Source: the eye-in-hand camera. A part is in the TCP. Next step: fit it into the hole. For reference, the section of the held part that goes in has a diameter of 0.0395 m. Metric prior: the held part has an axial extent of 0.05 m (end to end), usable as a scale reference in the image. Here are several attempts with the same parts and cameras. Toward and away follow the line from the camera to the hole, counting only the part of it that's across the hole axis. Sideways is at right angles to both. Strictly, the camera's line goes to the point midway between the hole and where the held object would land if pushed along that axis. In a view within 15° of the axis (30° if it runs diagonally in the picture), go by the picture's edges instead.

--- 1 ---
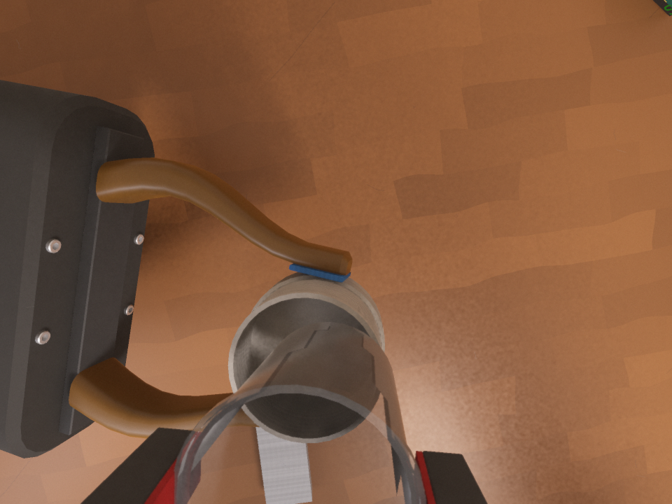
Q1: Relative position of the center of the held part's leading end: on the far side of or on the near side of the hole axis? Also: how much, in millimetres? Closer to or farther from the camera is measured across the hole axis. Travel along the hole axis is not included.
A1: 1.7 mm to the far side
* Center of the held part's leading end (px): (329, 385)
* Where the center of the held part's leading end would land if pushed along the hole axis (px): (329, 381)

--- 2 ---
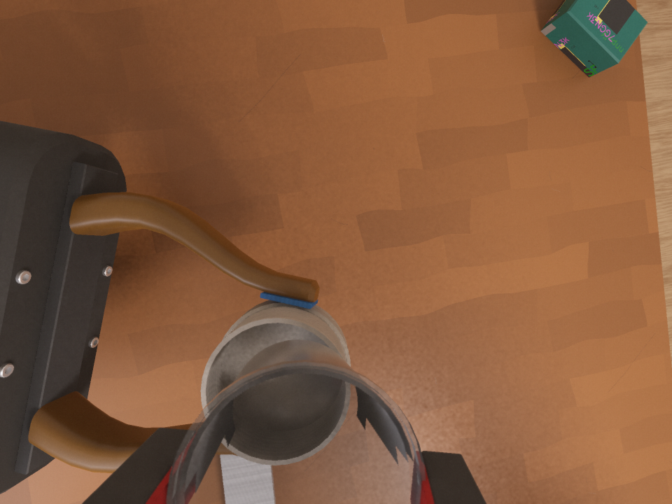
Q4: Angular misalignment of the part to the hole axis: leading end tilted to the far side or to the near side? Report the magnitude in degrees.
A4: 7° to the far side
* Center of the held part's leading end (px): (296, 405)
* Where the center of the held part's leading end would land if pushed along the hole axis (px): (298, 393)

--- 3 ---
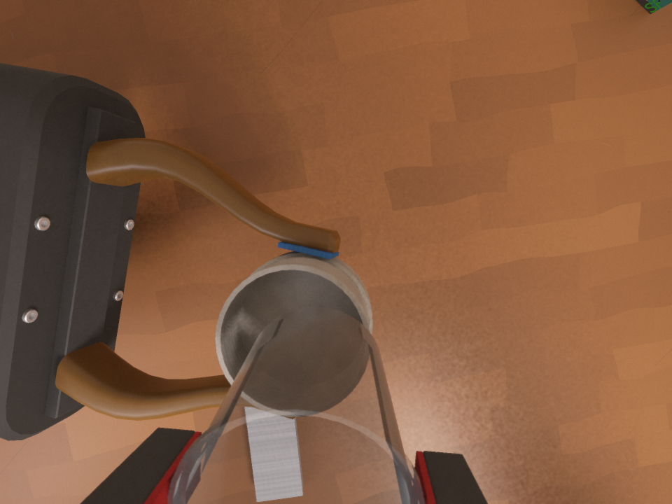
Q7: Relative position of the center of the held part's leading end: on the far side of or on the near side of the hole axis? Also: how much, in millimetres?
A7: 3.0 mm to the far side
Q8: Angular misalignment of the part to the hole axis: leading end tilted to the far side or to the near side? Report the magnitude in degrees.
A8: 9° to the near side
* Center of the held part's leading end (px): (316, 367)
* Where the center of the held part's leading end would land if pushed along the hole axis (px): (317, 362)

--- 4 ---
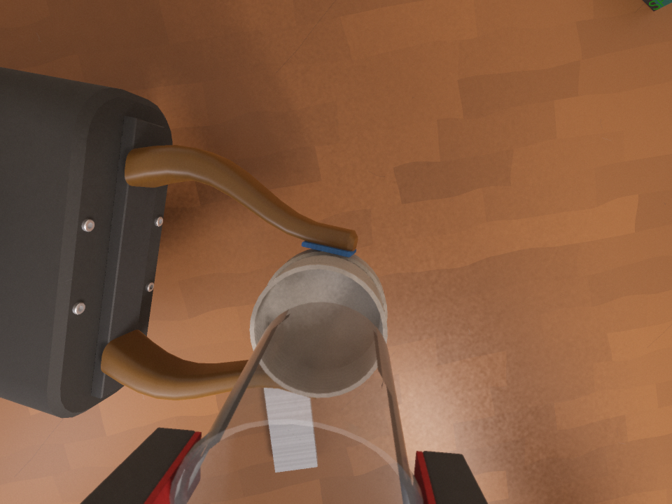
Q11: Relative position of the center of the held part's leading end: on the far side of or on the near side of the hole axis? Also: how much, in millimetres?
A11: 0.6 mm to the far side
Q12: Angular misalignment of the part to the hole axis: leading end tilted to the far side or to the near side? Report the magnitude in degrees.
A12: 10° to the near side
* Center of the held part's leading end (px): (323, 362)
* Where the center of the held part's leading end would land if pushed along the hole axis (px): (328, 337)

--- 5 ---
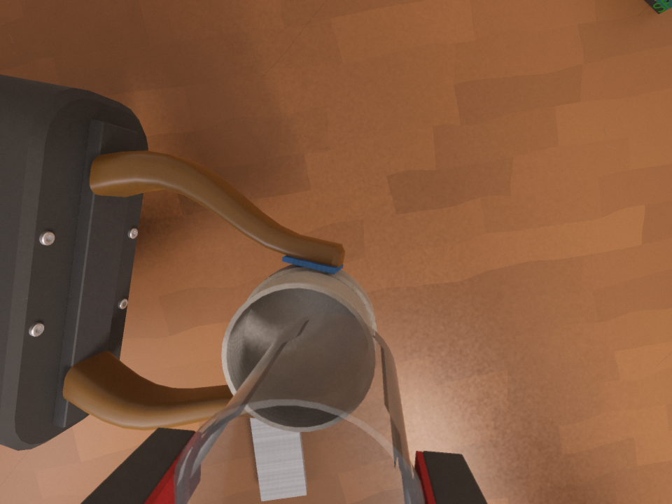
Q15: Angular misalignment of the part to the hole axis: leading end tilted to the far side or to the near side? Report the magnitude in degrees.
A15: 6° to the near side
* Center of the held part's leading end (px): (330, 374)
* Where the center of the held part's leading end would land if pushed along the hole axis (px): (331, 368)

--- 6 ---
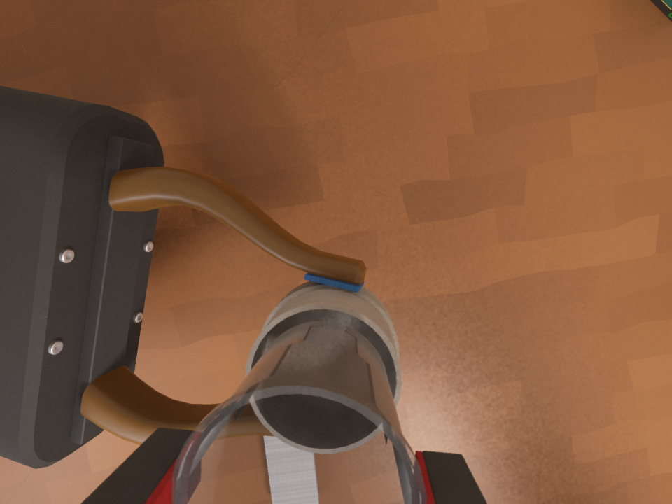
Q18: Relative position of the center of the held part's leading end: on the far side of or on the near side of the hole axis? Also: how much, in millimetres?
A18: 0.0 mm
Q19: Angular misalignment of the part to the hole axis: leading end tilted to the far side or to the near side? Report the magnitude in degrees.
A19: 0°
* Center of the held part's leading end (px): (322, 384)
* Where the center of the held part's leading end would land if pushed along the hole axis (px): (322, 380)

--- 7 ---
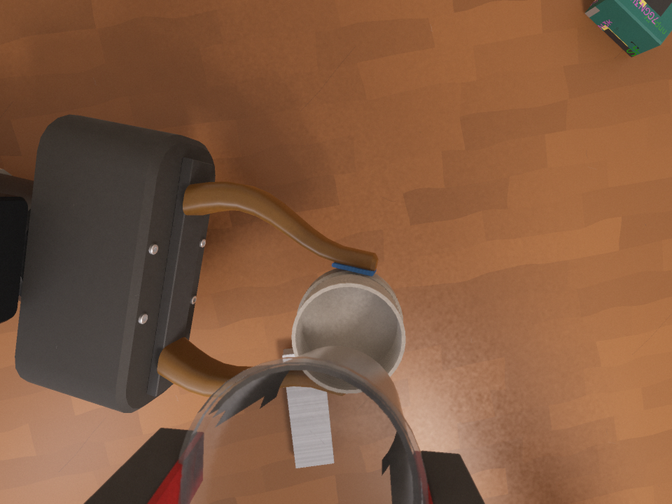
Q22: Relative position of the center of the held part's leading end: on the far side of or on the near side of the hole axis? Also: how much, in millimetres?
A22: 5.9 mm to the far side
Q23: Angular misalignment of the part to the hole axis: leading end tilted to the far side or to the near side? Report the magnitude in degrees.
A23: 13° to the far side
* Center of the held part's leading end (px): (335, 412)
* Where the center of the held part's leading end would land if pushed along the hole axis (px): (342, 352)

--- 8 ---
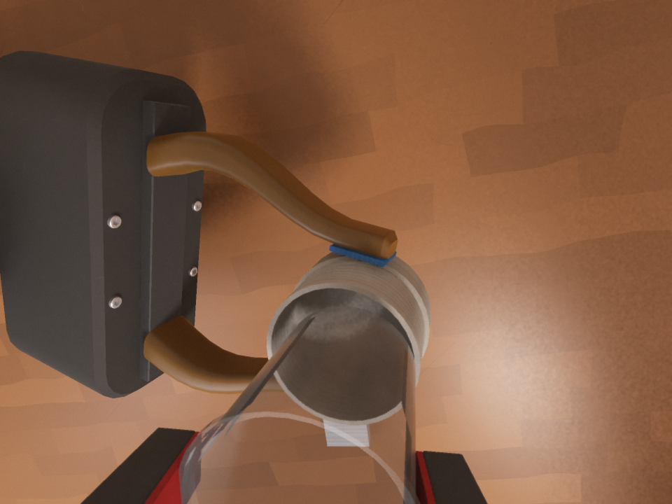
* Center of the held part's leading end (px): (348, 367)
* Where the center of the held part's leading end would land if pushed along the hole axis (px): (350, 361)
